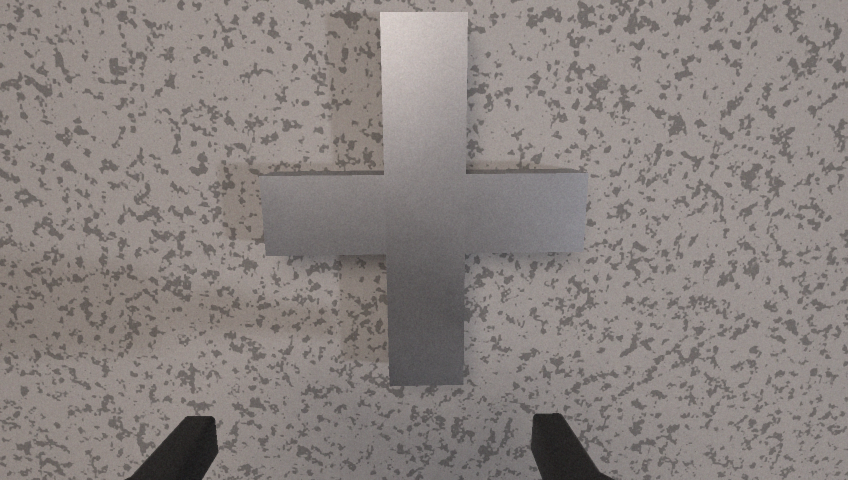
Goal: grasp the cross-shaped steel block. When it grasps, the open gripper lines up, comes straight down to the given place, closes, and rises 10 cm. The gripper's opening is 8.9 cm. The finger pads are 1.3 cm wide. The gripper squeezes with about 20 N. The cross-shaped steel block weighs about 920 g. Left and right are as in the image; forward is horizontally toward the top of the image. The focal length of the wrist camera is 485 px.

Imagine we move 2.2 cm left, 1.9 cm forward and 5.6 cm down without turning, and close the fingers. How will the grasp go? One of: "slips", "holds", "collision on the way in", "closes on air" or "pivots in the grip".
collision on the way in
